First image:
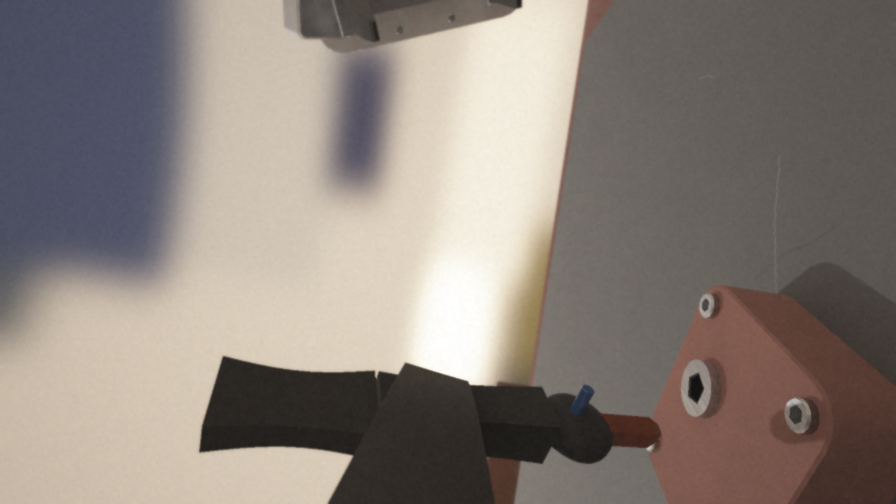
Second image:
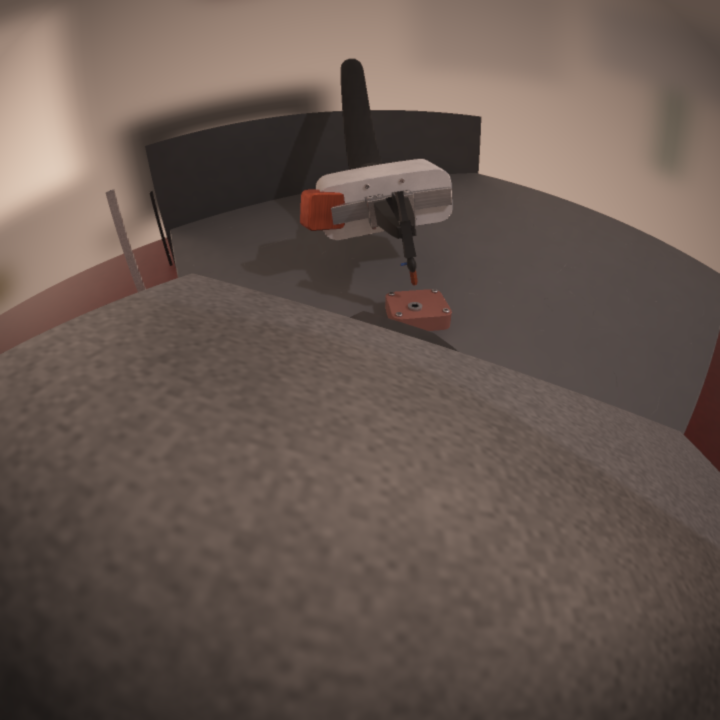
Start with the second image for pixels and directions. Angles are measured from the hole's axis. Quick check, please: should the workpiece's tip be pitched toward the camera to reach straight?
No

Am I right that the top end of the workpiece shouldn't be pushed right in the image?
No

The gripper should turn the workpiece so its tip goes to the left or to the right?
So the tip goes to the left.

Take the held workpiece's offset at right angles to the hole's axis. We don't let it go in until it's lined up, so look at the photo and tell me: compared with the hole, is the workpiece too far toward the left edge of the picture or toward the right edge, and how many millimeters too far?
Toward the left edge, 1.1 mm

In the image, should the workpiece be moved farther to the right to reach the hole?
Yes

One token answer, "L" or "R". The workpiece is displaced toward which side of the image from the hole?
L

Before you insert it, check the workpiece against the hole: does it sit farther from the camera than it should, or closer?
Farther

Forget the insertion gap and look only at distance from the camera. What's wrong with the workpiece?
Too far from the camera.

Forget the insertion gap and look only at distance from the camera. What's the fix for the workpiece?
Move it toward the camera.
